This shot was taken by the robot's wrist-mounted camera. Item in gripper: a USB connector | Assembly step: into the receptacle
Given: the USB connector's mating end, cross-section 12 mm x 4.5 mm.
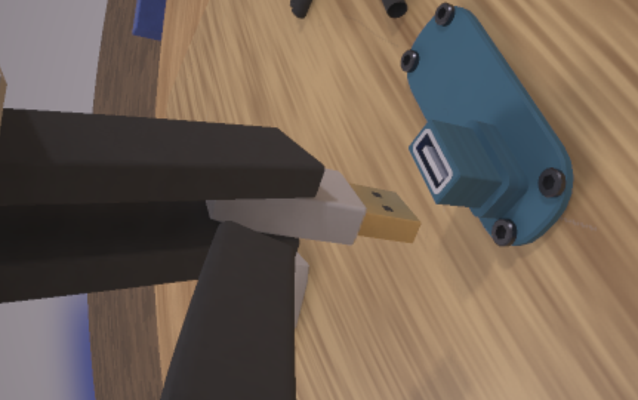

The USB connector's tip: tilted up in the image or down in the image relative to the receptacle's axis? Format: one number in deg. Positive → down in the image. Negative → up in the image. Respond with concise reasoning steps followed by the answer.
Tip at [404, 217]
20 mm back along its center line: [305, 199]
If it were straight, that would be at [311, 209]
The difference has a component of 8.2 px up in the image
At about 6.07 px/mm, that's 8.2 / 6.07 = 1.4 mm
Its back end leans asin(1.4 / 20) = 4° that way, so its tip points down in the image
Answer: 4

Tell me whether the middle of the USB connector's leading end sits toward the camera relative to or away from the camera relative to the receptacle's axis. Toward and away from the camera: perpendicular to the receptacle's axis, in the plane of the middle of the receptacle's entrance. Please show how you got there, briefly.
Tip at [404, 217], receptacle at [431, 160]
Gap along the axis ≈ 14.3 mm
Pushed straight in, it lands at [459, 221]
Its miss has a component of 35.2 px toward the camera
Scale that way ≈ 3.25 px/mm
Offset = 35.2 / 3.25 = 10.8 mm
Answer: Toward

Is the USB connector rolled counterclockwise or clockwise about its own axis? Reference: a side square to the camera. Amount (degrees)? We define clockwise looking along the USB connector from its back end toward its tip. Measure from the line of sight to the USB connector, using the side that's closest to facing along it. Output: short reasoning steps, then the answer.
Across its tip, its midline runs from [400, 227] to [408, 206]
Square to the camera, that would run from [402, 229] to [406, 205]
So it's rolled about 24° clockwise
Answer: 24° clockwise

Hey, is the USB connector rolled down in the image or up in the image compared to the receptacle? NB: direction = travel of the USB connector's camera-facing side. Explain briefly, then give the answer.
Across its tip, its midline runs from [400, 227] to [408, 206]
Matched to the receptacle, that would run from [398, 224] to [410, 209]
So it's rolled about 21° up in the image
Answer: Up

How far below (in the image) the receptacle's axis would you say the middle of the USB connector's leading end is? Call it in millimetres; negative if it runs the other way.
11.7

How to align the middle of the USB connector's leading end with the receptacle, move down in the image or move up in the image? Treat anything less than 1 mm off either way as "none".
Up

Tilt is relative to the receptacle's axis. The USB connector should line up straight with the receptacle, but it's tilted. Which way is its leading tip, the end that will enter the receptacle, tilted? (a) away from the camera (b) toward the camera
b

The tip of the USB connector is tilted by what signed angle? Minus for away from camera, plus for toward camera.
+8°

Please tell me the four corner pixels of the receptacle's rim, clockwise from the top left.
[427, 132], [449, 174], [436, 189], [415, 147]

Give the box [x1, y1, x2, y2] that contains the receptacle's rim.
[415, 132, 449, 189]

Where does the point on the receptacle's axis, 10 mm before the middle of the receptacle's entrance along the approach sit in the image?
[395, 154]

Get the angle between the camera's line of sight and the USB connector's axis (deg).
59
